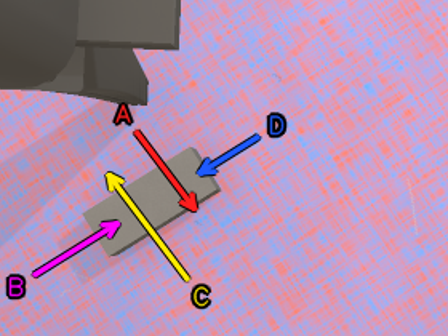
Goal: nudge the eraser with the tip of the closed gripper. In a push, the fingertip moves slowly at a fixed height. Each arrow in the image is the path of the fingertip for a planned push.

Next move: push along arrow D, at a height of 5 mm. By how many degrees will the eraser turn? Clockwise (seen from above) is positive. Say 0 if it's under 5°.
0
